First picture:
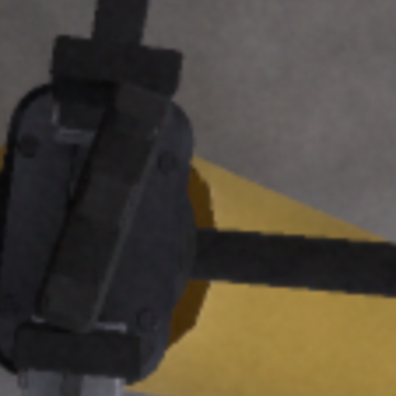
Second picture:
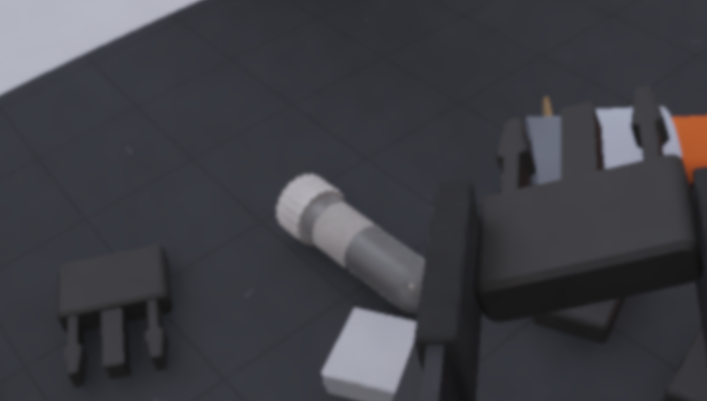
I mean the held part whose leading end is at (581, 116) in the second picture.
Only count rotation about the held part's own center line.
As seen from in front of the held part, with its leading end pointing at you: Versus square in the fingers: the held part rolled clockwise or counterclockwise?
Clockwise
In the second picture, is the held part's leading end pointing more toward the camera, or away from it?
Away
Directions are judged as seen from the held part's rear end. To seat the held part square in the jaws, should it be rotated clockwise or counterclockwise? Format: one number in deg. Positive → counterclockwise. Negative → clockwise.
-13
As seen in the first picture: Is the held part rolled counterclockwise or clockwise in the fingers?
Clockwise
